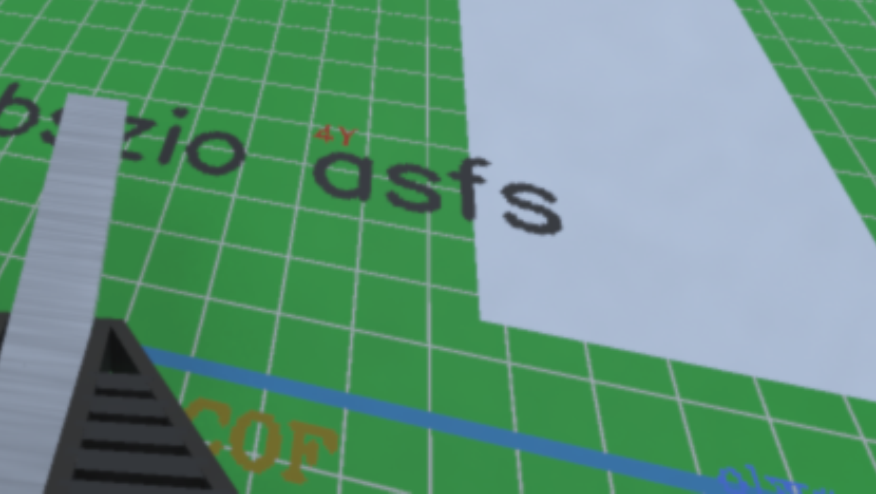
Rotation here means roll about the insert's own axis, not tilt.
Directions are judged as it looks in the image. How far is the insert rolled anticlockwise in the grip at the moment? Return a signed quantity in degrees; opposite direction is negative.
-7
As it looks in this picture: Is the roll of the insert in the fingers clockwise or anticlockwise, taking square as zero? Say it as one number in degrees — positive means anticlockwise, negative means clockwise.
-7
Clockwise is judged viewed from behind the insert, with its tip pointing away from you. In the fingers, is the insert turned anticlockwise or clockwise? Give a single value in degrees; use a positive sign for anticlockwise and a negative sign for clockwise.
-7
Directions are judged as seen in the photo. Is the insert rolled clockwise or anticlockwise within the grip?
clockwise
